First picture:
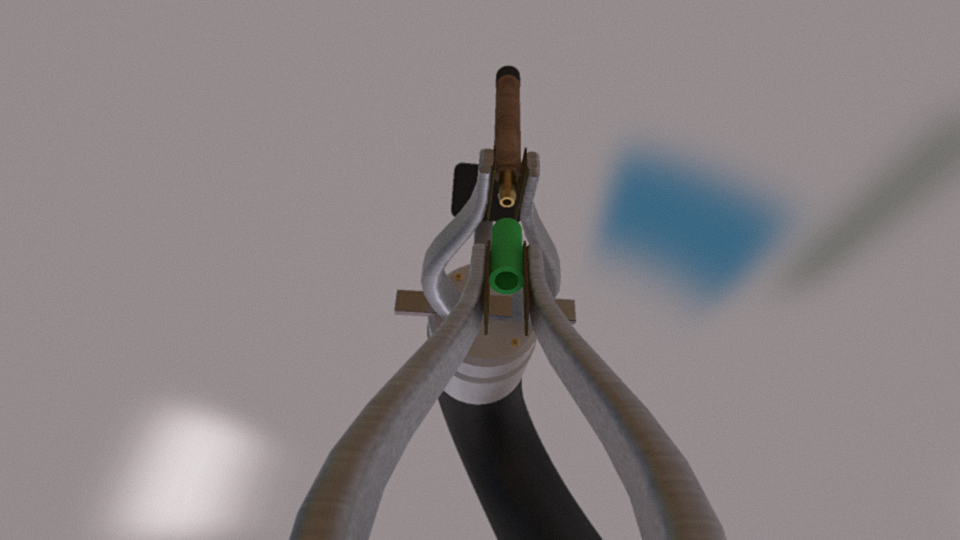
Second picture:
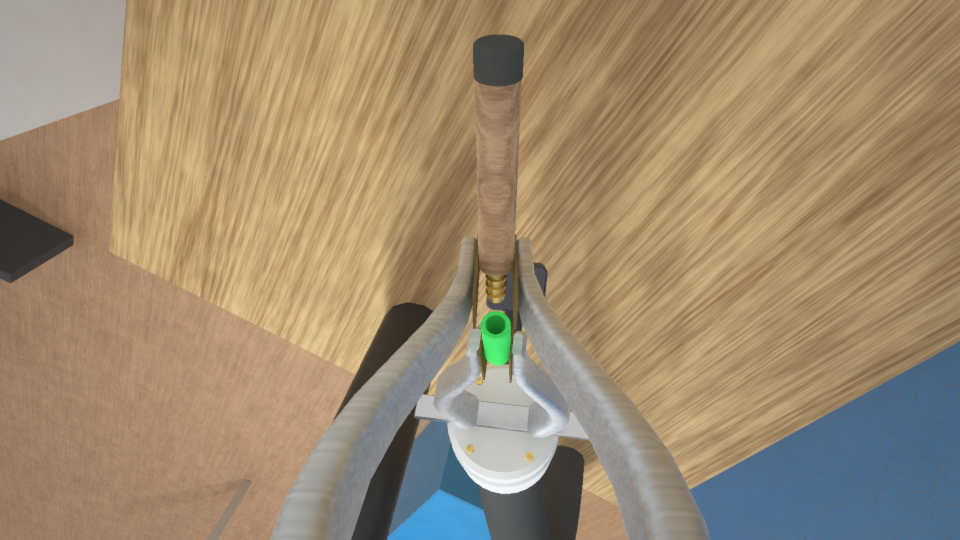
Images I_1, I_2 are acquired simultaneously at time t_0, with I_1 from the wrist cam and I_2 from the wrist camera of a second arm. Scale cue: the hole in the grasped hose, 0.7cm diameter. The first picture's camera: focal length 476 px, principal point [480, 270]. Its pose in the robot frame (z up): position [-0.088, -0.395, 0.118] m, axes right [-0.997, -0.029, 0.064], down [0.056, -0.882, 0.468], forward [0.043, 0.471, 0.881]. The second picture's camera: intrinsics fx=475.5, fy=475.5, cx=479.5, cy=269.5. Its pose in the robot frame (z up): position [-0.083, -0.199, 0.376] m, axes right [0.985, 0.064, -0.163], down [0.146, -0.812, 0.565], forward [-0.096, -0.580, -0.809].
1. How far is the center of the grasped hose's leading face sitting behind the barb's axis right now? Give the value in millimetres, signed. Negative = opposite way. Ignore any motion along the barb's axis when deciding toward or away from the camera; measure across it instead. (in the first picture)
0
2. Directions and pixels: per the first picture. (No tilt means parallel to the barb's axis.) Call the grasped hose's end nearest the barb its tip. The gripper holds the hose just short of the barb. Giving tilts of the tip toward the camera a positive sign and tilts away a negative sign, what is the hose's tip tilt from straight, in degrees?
-18.9°
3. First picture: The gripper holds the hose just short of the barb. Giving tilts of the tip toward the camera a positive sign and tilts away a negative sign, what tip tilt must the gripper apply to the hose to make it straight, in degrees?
+18.9°
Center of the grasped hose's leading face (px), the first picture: [506, 230]
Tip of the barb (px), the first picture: [507, 202]
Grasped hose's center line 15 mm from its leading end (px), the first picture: [506, 255]
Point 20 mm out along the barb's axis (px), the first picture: [506, 246]
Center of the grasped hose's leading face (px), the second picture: [495, 324]
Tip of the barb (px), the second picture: [495, 297]
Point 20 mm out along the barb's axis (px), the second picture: [495, 337]
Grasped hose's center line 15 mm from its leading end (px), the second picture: [496, 340]
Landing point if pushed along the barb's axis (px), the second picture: [495, 297]
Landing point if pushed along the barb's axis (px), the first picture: [507, 202]
